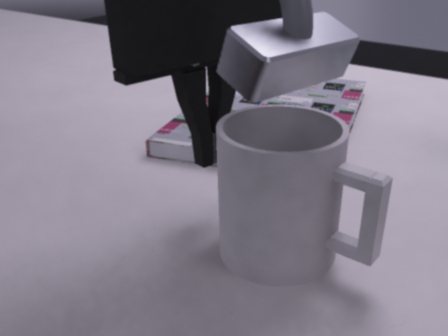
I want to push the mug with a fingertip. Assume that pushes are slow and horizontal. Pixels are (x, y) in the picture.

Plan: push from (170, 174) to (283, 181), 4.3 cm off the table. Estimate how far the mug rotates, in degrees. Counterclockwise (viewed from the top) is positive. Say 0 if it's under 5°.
-34

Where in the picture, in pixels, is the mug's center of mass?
(288, 203)

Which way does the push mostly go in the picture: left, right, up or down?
right
